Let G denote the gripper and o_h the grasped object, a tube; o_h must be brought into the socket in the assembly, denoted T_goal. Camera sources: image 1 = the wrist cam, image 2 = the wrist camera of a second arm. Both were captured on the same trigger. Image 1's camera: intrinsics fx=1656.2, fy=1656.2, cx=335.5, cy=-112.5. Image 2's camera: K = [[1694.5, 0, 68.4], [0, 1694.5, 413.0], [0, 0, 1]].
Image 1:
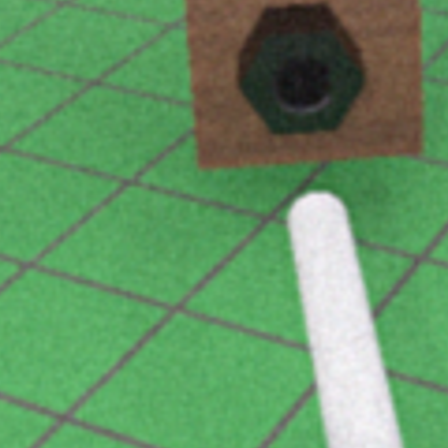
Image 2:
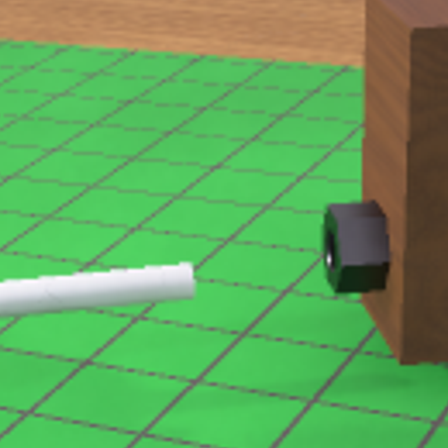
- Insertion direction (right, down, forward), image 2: [1.00, -0.09, 0.04]
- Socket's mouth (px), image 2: (331, 249)

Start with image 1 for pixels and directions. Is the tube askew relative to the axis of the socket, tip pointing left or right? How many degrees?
Left, 3°

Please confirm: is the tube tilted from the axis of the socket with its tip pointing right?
No
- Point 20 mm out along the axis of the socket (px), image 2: (214, 259)
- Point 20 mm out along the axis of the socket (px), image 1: (313, 169)
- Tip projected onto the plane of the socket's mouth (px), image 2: (330, 269)

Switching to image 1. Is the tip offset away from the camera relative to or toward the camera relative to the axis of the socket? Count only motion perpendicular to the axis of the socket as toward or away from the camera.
Away

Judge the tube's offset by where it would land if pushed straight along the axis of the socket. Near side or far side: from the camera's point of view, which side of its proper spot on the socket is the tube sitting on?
Far side
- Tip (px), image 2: (190, 281)
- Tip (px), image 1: (317, 218)
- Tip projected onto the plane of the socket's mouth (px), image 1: (304, 111)
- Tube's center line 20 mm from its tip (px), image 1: (340, 329)
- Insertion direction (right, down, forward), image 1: [-0.08, -0.35, 0.93]
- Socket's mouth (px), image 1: (302, 84)
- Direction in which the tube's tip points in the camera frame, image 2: [0.99, -0.11, 0.09]

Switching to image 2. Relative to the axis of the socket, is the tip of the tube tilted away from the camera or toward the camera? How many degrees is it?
Away, 3°

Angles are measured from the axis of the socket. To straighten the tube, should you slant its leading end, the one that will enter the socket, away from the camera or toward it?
toward
